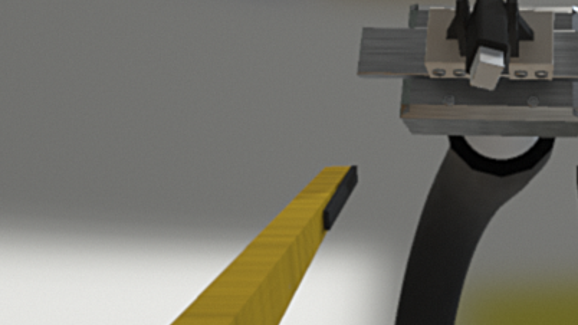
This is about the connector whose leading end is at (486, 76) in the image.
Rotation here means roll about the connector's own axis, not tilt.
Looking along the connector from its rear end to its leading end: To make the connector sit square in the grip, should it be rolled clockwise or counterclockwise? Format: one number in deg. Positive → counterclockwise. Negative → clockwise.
-19
